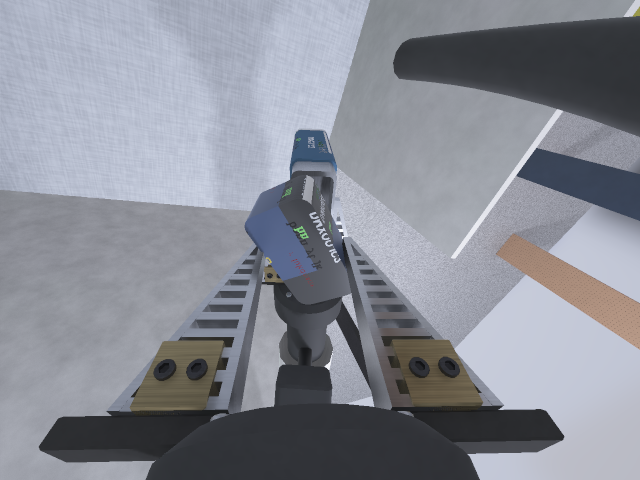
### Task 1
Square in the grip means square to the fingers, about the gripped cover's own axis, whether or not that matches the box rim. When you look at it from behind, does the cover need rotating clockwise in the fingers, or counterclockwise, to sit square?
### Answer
clockwise

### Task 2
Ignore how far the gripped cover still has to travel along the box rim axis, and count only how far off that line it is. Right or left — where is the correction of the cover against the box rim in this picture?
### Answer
Right

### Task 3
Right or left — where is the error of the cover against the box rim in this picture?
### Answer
Left

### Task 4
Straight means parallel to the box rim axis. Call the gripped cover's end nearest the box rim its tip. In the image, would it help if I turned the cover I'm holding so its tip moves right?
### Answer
No

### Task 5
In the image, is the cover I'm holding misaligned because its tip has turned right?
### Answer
Yes

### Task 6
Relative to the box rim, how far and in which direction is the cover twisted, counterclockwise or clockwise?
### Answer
It's twisted 27° counterclockwise.

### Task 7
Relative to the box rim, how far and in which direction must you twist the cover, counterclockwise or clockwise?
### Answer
Twist it 27° clockwise.

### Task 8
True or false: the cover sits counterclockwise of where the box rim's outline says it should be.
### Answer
True.

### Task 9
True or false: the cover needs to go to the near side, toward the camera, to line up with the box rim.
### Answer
False

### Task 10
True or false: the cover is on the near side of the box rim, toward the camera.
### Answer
True

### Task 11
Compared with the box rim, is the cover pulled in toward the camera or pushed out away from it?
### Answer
Pulled in
